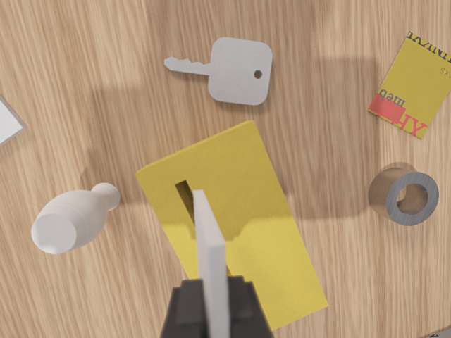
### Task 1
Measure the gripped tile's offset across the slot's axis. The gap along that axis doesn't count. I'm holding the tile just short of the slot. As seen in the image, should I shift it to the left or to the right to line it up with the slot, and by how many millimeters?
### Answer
To the right, 1.6 mm

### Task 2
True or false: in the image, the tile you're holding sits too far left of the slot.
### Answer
True

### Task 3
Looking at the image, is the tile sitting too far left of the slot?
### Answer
Yes

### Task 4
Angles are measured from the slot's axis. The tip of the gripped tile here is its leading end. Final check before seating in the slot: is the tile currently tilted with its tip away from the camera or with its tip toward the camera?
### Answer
It is tilted with its tip 2° away from the camera.

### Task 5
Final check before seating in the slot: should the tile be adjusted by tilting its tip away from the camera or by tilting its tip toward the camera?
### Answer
It should be adjusted by tilting its tip 2° toward the camera.

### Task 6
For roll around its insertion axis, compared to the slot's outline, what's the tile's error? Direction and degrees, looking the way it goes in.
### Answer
Clockwise 21°

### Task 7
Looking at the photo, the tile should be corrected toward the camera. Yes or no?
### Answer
Yes

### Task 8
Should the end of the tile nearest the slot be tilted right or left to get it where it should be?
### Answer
right

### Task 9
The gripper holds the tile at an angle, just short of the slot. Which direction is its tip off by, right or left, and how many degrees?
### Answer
Left, 5 degrees

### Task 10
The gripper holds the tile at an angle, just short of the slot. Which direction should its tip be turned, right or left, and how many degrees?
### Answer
Right, 5 degrees
